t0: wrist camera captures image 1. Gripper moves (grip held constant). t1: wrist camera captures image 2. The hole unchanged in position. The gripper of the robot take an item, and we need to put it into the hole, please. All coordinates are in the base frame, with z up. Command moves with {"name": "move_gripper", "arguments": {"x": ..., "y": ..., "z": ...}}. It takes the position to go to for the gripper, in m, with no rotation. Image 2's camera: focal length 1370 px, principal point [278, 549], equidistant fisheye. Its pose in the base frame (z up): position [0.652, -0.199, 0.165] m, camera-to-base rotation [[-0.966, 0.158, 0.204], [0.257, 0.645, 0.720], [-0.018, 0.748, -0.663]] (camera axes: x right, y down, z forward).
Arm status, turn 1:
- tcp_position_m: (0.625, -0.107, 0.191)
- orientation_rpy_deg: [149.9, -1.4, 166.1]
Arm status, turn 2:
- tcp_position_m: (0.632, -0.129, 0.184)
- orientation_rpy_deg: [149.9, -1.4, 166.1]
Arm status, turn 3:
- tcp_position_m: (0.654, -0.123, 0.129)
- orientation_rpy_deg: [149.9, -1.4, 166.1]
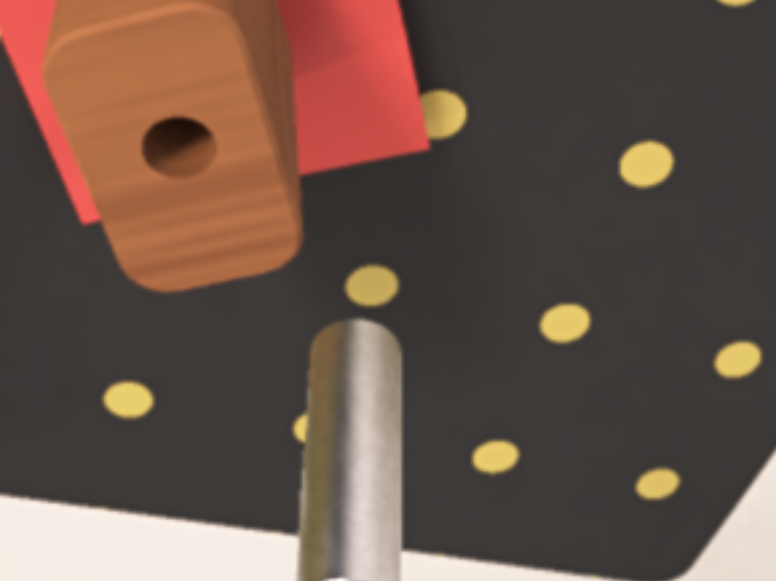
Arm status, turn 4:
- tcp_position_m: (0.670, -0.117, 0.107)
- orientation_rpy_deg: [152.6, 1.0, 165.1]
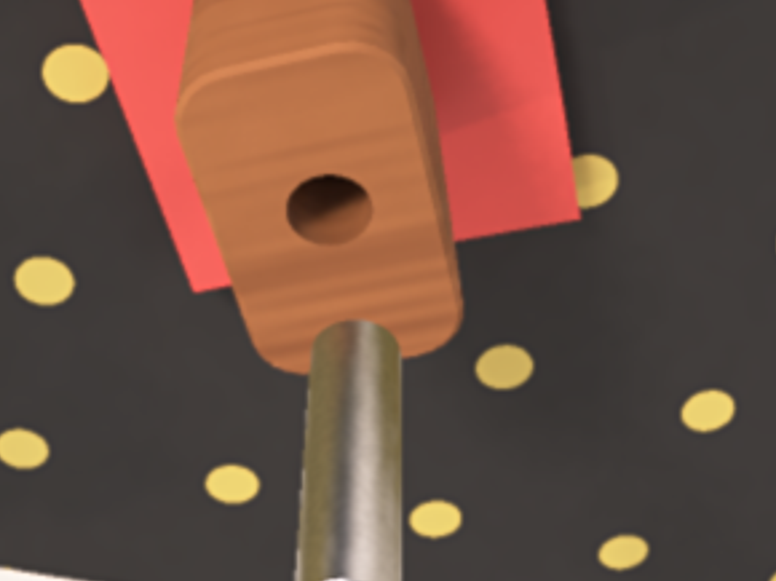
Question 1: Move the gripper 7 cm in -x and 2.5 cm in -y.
{"name": "move_gripper", "arguments": {"x": 0.600, "y": -0.142, "z": 0.107}}
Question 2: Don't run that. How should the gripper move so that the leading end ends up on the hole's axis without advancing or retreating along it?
{"name": "move_gripper", "arguments": {"x": 0.672, "y": -0.120, "z": 0.107}}
